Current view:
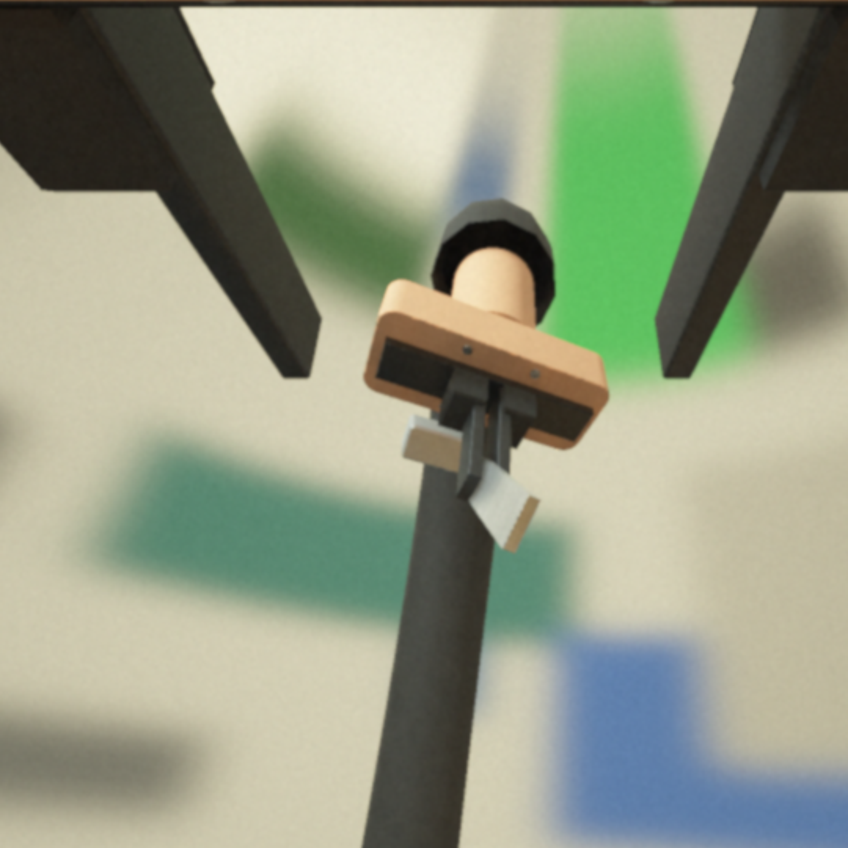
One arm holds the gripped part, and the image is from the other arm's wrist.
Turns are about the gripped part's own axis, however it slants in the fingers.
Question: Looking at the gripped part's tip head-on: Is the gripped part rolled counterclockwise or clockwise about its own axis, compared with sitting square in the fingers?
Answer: clockwise
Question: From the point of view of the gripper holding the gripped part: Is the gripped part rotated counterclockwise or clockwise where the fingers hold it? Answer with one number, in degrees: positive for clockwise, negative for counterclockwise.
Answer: -8.2
